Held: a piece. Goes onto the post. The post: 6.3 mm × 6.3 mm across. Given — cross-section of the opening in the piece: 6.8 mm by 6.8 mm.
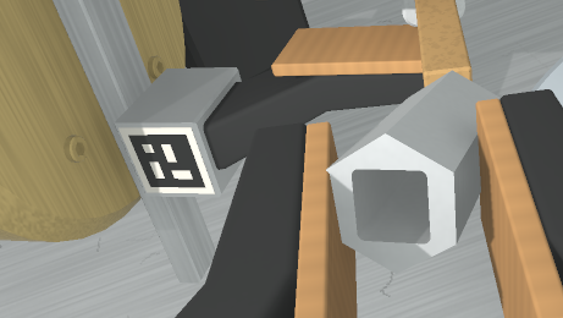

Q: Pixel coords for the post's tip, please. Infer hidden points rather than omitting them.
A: [449, 92]

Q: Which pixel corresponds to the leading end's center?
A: [454, 123]

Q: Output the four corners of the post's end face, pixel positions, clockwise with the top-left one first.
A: [423, 73], [471, 67], [474, 110], [427, 116]

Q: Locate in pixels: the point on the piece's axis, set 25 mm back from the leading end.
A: [400, 194]

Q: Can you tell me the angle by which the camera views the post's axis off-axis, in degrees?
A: 28 deg

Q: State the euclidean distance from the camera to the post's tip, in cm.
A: 9.1 cm

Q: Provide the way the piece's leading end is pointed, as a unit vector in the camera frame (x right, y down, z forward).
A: [0.26, -0.41, 0.87]

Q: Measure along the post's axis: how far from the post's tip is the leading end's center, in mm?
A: 8 mm

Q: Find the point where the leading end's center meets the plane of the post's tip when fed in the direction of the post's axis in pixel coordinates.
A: [449, 93]

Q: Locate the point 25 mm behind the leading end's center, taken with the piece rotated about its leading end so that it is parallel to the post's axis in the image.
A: [477, 256]

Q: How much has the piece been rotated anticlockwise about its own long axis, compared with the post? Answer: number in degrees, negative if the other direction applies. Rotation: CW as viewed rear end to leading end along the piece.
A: -1

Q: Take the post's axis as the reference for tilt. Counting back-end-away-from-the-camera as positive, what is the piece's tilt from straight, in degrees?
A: -18 degrees

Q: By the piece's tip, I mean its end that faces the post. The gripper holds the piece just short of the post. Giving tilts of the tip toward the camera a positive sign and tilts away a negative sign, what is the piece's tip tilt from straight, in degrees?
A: -18°

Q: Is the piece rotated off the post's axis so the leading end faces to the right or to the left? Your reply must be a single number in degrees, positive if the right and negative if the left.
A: +14
